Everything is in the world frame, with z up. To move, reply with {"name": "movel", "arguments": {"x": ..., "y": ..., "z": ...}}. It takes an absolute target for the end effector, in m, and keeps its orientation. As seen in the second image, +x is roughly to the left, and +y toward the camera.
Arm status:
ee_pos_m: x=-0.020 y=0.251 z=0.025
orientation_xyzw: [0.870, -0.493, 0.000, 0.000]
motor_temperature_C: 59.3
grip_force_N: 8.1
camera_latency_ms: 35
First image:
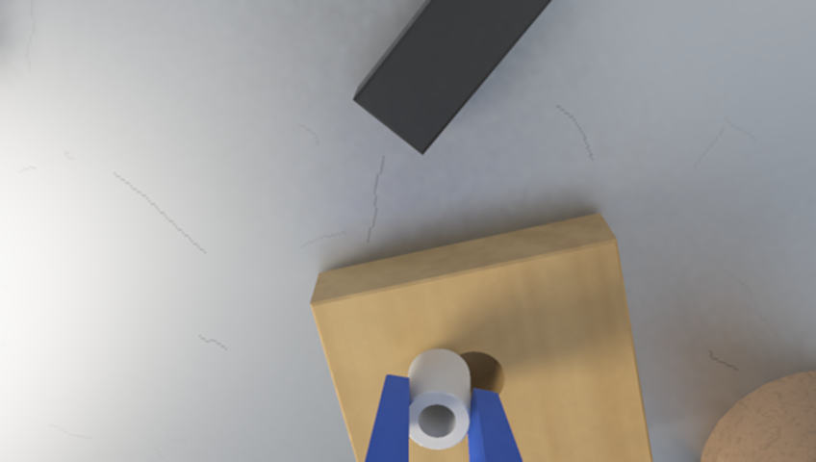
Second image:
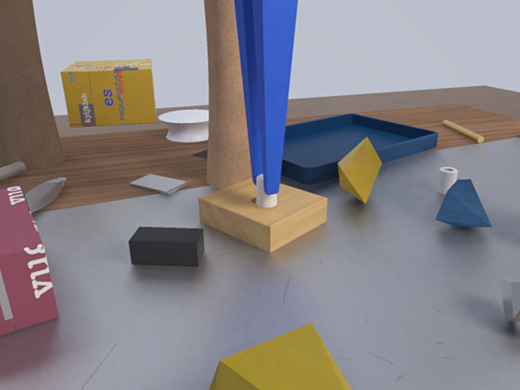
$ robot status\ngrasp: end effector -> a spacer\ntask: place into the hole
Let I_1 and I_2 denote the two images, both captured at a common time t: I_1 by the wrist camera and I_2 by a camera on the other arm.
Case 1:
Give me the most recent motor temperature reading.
59.3 C
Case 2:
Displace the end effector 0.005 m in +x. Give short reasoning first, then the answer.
Now at x=-0.020 y=0.251 z=0.025
Move by x=0.005 y=0.000 z=0.000
x: -0.020 + 0.005 = -0.015
y: 0.251 + 0.000 = 0.251
z: 0.025 + 0.000 = 0.025
Answer: {"name": "movel", "arguments": {"x": -0.015, "y": 0.251, "z": 0.025}}
